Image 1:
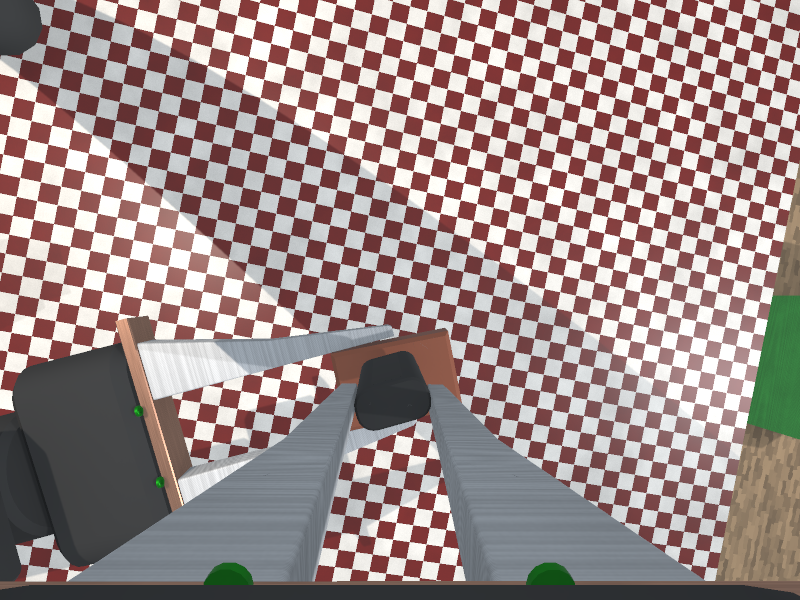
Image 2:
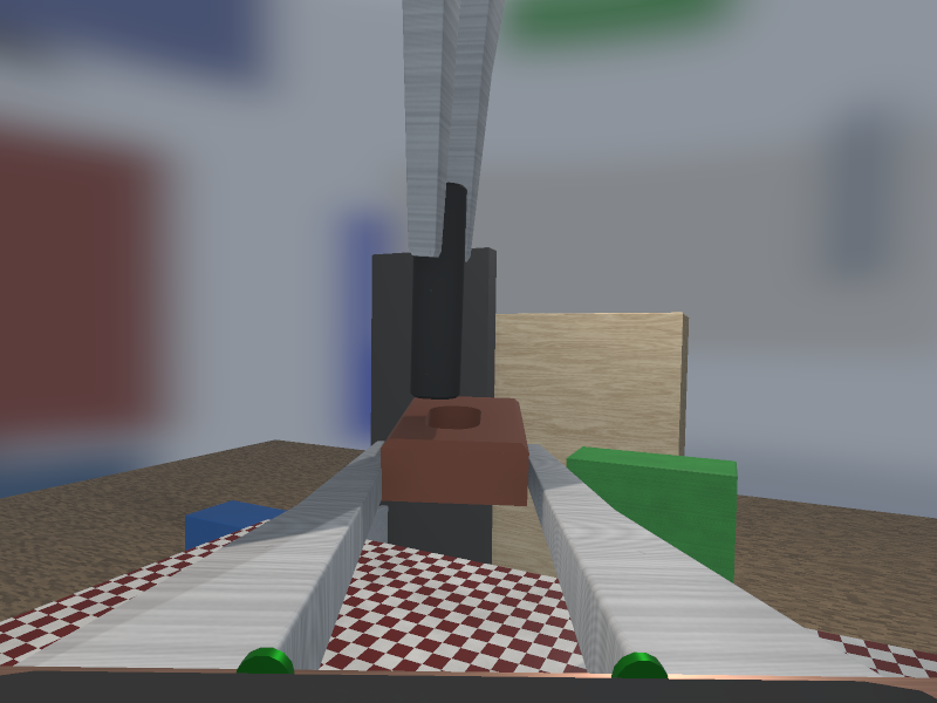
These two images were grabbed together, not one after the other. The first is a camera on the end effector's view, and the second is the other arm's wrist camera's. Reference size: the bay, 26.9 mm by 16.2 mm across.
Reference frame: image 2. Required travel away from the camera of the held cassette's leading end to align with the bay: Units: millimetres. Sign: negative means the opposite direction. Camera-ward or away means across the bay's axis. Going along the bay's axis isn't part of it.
-0.3
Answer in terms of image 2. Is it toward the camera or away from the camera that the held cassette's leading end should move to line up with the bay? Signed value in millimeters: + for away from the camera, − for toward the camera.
-0.3
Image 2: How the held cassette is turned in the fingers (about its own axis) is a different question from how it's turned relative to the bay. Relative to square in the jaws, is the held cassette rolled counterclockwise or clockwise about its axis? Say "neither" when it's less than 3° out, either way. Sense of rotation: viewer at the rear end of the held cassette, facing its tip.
Counterclockwise
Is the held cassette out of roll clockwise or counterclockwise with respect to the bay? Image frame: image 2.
Counterclockwise
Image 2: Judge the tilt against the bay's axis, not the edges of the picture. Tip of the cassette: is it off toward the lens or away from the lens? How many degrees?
Toward the lens, 2.0°
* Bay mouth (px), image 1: (392, 378)
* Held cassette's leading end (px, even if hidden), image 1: (389, 370)
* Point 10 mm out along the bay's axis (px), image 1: (391, 383)
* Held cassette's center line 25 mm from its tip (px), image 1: (390, 382)
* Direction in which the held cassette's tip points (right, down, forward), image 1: [-0.05, -0.07, 1.00]
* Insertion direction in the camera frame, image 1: [-0.01, -0.06, 1.00]
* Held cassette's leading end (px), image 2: (435, 391)
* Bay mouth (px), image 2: (453, 416)
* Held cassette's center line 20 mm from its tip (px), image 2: (437, 324)
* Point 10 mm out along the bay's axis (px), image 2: (454, 383)
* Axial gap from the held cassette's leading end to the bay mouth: 7.4 mm
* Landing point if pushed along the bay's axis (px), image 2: (435, 416)
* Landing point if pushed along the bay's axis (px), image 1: (389, 367)
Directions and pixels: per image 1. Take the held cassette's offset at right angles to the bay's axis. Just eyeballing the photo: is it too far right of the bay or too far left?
It's too far left.
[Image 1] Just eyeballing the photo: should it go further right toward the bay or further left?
It should go further right.
